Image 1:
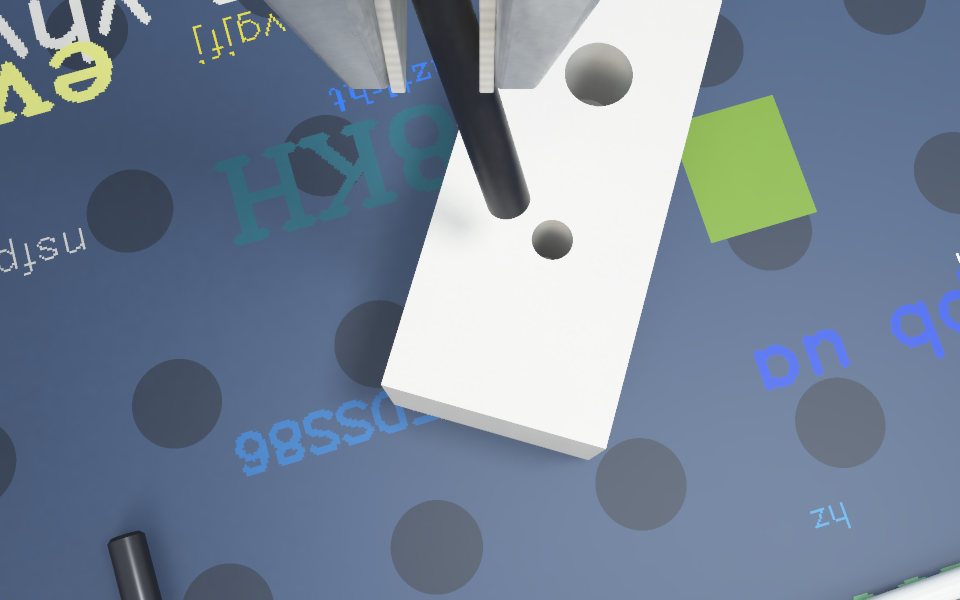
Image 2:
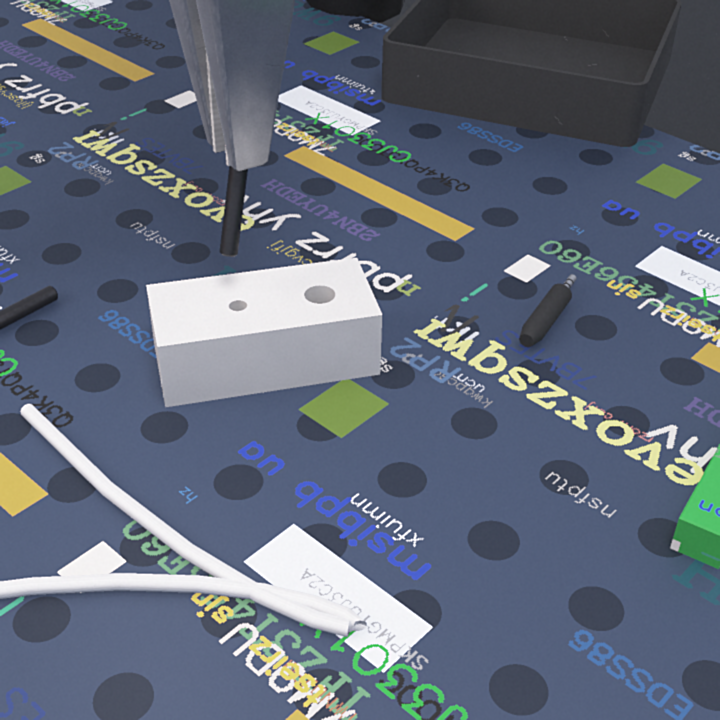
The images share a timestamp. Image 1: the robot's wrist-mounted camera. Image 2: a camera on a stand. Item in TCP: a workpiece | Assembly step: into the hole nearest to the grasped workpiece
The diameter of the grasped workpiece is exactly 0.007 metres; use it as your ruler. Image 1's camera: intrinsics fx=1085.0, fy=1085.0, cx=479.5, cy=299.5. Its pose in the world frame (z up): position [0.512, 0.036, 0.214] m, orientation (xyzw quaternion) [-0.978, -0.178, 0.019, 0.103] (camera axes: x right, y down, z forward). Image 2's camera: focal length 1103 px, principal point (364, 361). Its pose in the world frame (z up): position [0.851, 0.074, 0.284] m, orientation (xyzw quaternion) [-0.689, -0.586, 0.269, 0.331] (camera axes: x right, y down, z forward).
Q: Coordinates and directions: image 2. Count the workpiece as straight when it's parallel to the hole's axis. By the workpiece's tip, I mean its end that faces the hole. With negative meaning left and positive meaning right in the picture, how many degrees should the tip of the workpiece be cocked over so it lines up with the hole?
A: 10°

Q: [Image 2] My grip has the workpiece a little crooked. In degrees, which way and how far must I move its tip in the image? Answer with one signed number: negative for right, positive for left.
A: -10°

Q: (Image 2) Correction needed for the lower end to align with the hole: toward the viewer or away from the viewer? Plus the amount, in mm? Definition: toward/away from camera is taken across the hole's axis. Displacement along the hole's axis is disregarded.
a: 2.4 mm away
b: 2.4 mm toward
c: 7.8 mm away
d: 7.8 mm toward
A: d

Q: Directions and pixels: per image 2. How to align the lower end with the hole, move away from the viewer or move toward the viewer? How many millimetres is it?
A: Toward, 7.8 mm

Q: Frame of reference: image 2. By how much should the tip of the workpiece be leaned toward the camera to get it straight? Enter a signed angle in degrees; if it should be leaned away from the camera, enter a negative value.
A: -18°

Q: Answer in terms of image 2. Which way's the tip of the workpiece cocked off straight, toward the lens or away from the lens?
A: Toward
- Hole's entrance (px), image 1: (552, 239)
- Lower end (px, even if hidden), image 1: (509, 203)
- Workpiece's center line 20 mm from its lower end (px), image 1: (483, 126)
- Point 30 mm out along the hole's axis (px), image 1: (565, 186)
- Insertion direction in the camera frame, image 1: [0.00, 0.21, 0.98]
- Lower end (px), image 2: (228, 254)
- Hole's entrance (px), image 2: (237, 305)
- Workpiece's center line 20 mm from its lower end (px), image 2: (234, 203)
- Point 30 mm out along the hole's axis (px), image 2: (233, 240)
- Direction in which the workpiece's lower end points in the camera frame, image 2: [-0.16, 0.93, 0.35]
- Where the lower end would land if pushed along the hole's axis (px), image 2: (231, 294)
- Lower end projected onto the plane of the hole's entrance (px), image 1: (506, 234)

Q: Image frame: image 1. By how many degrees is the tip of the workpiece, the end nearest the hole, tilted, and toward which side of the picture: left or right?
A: 15° to the right

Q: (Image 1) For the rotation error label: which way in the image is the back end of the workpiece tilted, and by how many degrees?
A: Left, 15°
